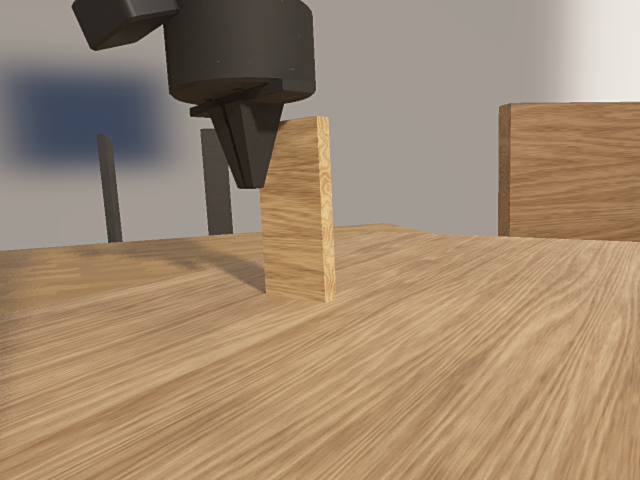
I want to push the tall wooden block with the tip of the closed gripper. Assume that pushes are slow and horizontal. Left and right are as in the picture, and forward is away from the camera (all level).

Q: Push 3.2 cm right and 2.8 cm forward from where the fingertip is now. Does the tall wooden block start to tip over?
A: Yes.
